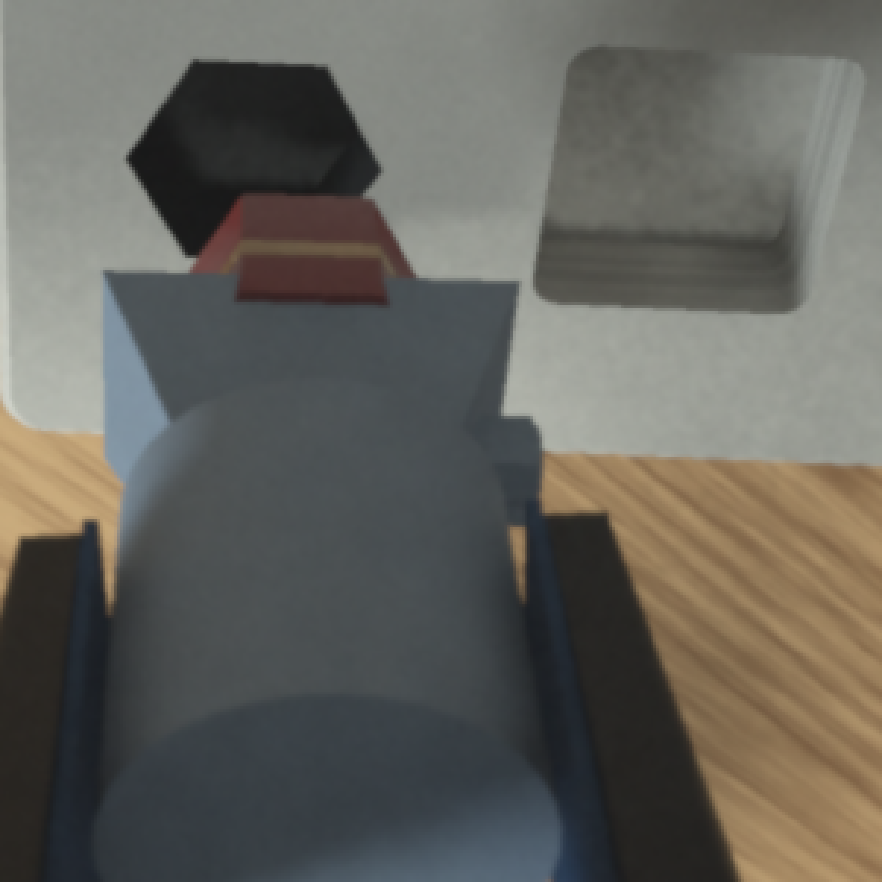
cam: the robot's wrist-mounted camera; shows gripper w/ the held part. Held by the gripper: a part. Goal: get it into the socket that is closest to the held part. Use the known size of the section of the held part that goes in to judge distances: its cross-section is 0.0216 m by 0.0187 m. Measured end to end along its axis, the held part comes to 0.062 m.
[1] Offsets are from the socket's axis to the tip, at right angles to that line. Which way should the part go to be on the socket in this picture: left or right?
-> left

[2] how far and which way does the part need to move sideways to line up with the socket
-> 4.0 mm left

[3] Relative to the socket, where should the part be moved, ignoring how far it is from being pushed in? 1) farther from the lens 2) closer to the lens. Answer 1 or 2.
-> 2

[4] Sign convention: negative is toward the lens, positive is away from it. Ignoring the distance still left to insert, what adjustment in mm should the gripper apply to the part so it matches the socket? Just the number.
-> -0.6

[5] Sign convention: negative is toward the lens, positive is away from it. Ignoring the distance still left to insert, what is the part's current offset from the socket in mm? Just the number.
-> 0.6
